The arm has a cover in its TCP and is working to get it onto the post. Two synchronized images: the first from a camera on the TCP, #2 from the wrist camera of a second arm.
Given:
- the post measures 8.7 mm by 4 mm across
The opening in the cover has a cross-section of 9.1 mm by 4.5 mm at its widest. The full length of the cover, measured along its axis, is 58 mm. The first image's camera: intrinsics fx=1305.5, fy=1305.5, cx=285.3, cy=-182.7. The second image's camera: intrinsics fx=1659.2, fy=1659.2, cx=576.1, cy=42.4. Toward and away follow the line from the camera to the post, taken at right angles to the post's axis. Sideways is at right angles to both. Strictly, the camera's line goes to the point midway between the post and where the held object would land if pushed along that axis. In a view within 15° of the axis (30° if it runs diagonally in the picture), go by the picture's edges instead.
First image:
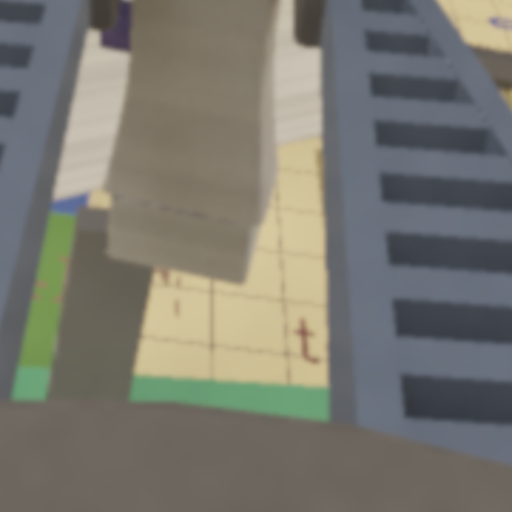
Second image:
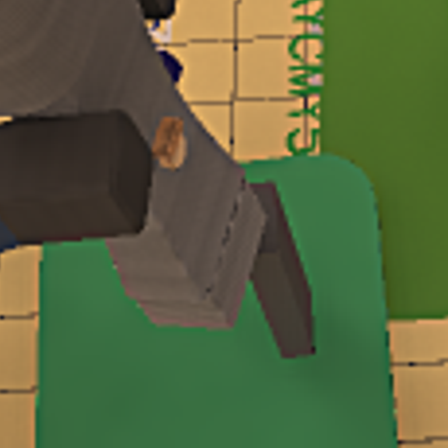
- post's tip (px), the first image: [119, 221]
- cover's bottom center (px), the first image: [186, 238]
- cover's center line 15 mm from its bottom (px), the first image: [197, 123]
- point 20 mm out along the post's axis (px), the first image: [150, 54]
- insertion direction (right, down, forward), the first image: [-0.19, 0.92, 0.34]
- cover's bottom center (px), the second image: [210, 268]
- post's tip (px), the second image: [257, 218]
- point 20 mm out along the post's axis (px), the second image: [225, 131]
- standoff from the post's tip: 2 mm
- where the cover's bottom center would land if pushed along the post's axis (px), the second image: [214, 277]
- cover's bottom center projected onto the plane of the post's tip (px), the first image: [182, 257]
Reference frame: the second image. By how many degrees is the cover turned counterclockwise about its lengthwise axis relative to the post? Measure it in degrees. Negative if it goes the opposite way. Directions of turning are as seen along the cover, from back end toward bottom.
-16
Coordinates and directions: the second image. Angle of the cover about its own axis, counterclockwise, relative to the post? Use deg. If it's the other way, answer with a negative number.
-16
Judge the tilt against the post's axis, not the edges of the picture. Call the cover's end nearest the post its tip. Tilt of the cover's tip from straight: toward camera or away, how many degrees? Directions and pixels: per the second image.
Toward, 8°
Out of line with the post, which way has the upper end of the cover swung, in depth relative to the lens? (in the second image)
Away from the lens
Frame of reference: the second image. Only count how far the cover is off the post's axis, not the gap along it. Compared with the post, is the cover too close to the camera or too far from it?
Too close
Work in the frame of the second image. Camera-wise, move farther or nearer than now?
Farther
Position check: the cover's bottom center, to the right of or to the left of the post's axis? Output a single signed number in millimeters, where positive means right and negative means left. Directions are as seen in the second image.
-7
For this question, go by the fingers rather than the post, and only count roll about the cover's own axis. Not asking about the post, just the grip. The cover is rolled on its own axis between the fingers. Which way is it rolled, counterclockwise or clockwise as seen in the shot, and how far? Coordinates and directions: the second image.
Clockwise, 11°
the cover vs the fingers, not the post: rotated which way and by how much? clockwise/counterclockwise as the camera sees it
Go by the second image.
clockwise, 11°
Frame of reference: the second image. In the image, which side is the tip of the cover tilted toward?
Right
